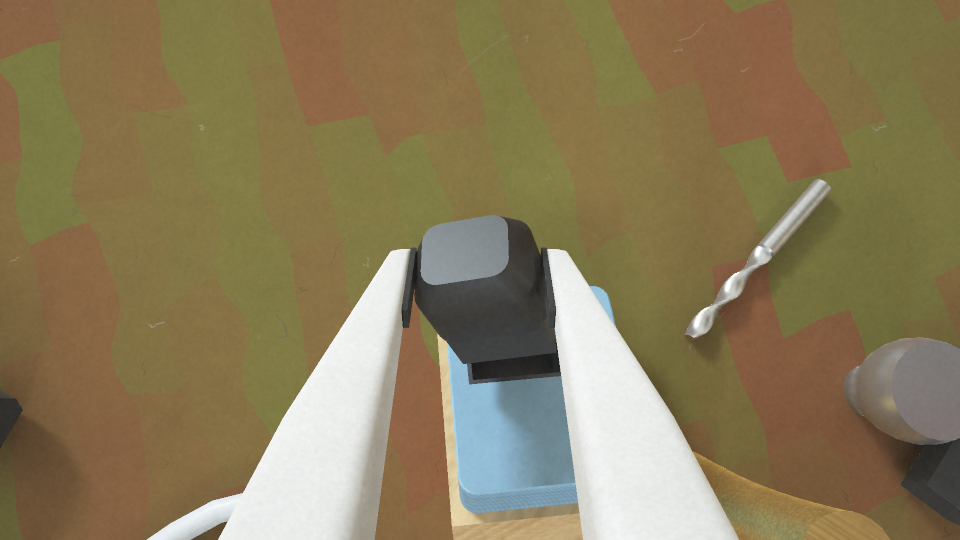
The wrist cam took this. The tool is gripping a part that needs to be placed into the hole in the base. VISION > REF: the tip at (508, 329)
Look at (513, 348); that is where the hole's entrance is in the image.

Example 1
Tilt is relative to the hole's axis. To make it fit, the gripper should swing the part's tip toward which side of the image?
Left
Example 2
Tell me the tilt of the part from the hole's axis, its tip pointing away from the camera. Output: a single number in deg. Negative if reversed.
3
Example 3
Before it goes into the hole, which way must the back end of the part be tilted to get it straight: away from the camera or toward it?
The back end must be tilted 3° away from the camera.
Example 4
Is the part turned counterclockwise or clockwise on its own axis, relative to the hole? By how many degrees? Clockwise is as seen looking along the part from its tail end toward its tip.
6° clockwise
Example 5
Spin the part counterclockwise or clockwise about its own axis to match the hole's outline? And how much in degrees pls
6° counterclockwise
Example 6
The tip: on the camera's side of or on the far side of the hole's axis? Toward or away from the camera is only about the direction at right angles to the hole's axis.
camera's side
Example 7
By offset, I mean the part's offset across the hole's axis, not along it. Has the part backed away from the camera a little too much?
No
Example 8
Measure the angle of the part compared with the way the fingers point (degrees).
66
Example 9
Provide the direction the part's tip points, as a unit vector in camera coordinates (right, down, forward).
[0.28, 0.50, 0.82]
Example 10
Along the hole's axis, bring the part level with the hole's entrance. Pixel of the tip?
(506, 355)
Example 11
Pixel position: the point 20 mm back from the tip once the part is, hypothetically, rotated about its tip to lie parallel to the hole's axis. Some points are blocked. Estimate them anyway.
(511, 284)
